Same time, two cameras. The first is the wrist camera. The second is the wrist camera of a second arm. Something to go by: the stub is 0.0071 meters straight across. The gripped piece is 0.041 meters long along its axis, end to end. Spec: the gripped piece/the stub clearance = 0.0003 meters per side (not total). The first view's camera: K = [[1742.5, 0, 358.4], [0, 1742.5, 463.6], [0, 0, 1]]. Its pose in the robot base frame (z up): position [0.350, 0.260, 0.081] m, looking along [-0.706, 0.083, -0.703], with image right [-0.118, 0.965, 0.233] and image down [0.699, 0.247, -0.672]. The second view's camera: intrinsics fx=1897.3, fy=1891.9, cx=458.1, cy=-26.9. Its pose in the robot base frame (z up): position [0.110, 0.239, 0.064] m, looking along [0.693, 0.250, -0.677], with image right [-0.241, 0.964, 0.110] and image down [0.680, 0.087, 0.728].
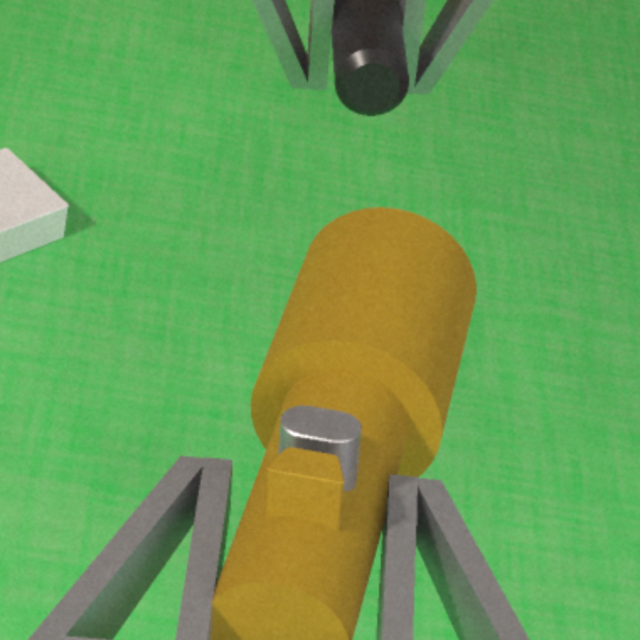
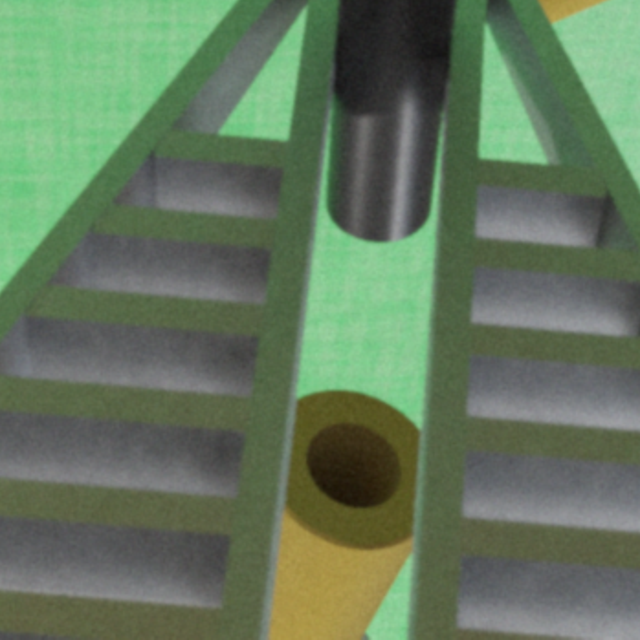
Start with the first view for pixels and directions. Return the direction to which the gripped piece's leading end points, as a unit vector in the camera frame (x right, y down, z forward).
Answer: [0.19, -0.63, 0.76]
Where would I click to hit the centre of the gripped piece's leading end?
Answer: (389, 281)
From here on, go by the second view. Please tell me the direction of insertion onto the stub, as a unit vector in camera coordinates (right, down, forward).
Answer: [0.09, -0.76, -0.64]
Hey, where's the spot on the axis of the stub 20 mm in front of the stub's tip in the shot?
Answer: (360, 397)
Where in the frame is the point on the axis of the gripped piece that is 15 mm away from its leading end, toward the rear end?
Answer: (302, 566)
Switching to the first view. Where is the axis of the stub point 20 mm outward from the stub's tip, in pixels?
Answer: (384, 201)
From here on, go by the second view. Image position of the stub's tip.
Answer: (377, 212)
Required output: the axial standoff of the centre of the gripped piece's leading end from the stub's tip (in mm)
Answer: 30.2 mm
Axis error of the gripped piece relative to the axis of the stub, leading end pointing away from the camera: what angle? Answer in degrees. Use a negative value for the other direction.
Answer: 0
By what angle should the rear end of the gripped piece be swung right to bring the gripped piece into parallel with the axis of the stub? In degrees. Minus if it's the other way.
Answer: 13
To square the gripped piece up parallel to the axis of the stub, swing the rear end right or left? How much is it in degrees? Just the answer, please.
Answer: right, 13 degrees
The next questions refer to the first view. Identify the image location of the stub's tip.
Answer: (372, 87)
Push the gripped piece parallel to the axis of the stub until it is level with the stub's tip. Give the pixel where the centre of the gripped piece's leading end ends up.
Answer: (371, 100)
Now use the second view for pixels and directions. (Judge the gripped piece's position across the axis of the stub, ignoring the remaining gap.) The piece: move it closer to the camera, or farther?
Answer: Closer
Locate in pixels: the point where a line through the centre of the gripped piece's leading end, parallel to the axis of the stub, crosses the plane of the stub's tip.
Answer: (379, 198)
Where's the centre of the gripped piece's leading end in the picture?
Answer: (354, 464)
